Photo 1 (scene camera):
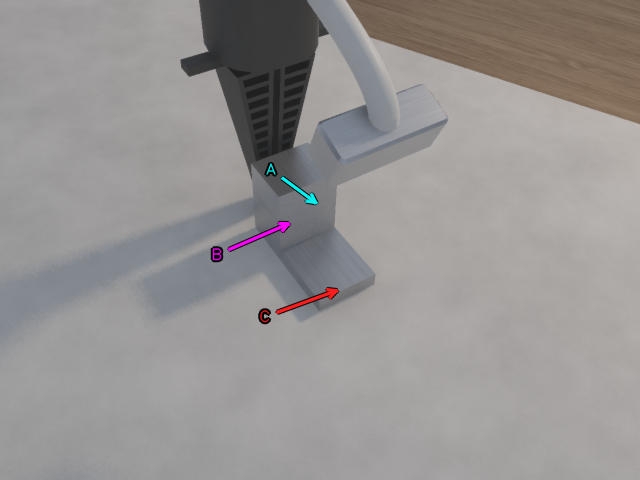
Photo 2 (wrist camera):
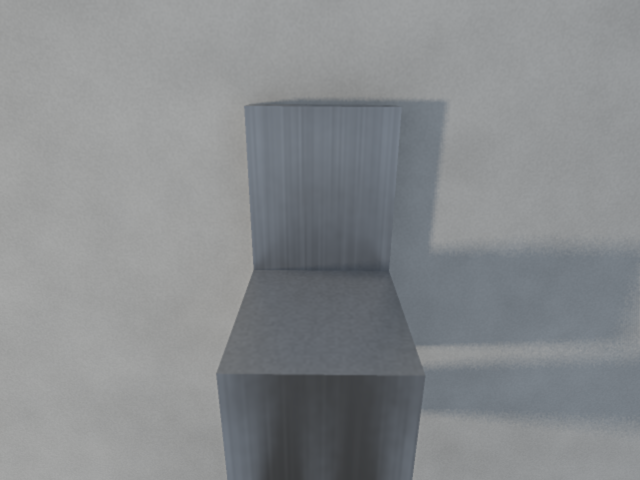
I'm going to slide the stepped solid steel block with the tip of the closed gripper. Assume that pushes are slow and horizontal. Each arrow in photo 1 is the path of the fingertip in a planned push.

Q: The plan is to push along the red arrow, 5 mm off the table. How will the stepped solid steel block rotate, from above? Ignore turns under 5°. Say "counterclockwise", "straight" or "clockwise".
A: counterclockwise
